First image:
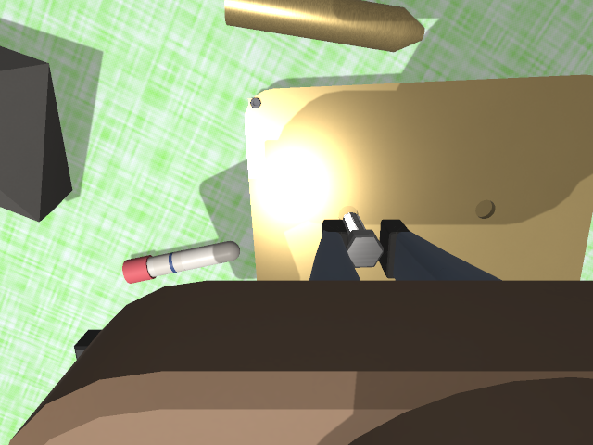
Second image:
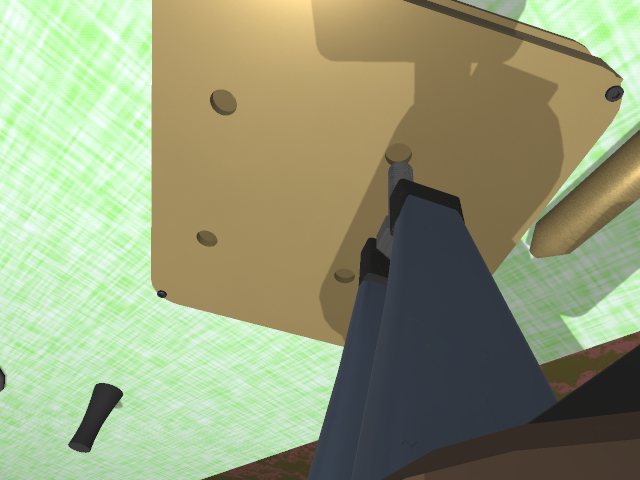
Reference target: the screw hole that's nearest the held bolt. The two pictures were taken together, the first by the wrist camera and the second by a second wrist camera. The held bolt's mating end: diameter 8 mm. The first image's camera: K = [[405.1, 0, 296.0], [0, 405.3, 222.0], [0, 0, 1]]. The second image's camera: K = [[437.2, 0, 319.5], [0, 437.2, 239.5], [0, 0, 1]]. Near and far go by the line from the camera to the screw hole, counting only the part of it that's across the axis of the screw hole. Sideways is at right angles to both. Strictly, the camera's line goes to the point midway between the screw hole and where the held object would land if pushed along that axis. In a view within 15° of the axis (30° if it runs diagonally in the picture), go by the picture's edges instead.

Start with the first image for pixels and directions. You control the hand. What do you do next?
It's lined up and straight, so guide it straight in.
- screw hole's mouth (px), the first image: (348, 215)
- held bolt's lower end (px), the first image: (351, 220)
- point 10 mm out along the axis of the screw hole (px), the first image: (351, 221)
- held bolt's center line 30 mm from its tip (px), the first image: (361, 245)
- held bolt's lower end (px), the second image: (400, 171)
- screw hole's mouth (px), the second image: (398, 155)
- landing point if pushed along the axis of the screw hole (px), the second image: (399, 155)
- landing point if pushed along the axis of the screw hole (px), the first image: (348, 214)
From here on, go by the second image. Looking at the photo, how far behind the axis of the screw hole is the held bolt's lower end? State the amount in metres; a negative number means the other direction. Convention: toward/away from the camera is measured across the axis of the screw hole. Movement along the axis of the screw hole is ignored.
0.000
